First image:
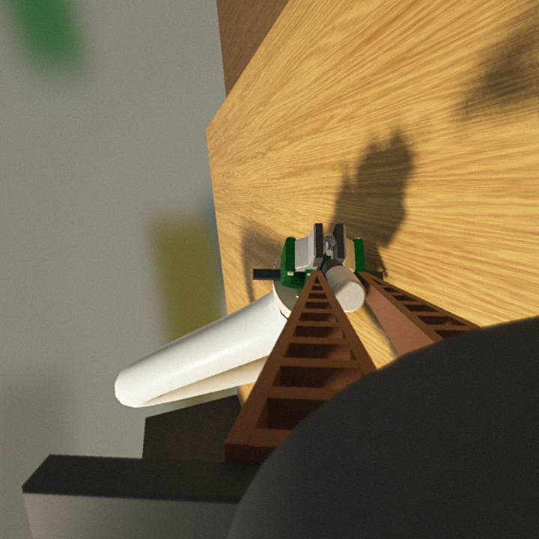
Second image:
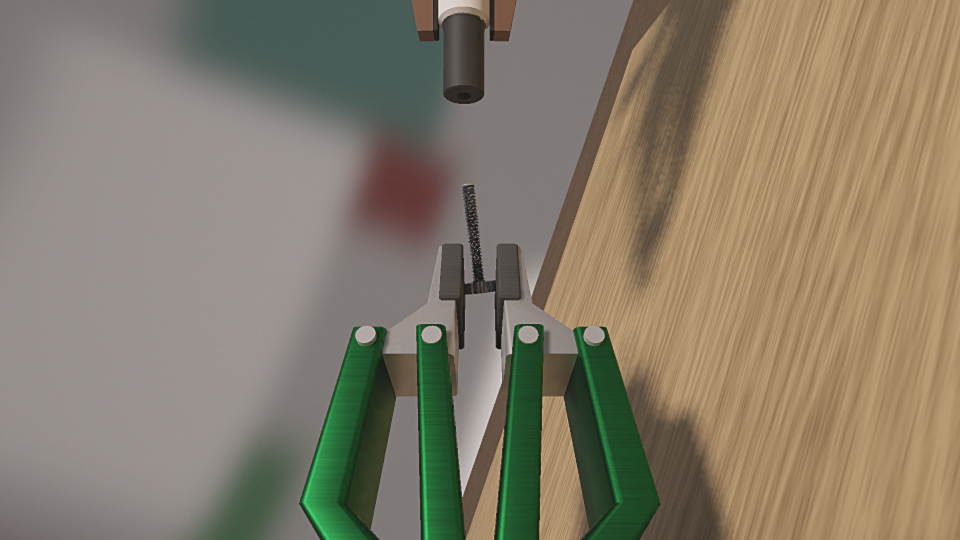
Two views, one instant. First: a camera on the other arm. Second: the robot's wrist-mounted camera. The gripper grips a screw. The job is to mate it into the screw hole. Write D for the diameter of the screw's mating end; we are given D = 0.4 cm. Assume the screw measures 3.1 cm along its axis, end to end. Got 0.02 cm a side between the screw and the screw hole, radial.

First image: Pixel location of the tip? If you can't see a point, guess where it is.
[329, 252]

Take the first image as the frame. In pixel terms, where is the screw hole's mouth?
[332, 269]

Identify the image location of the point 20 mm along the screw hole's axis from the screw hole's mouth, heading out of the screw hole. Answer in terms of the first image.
[328, 260]

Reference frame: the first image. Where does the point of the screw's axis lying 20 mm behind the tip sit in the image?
[329, 244]

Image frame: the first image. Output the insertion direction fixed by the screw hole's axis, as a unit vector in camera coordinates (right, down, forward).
[-0.04, 0.25, -0.97]

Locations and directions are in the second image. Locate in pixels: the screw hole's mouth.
[463, 95]

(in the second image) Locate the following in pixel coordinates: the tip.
[467, 184]

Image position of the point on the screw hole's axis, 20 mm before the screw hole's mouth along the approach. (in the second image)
[463, 165]

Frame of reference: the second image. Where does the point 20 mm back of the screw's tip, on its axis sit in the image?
[475, 253]

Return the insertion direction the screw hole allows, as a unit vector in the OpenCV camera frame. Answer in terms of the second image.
[0.00, -1.00, 0.08]

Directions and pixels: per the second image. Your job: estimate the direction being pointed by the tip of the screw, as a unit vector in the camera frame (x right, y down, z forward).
[-0.12, -0.99, -0.01]

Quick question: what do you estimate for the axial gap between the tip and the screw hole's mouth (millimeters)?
24

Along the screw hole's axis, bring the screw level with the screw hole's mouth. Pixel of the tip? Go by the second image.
[468, 102]

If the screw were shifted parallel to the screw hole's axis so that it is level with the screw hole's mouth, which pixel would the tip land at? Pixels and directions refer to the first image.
[335, 261]

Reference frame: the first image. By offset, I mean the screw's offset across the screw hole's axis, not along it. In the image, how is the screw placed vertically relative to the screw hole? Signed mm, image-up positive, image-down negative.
+4 mm

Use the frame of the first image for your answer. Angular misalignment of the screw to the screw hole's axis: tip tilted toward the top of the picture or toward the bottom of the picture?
down

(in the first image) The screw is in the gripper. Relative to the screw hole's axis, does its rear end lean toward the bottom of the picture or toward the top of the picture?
up

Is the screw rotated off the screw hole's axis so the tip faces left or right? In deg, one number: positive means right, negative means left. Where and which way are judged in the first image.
-7

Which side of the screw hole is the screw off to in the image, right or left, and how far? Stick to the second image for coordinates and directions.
Right, 1 mm
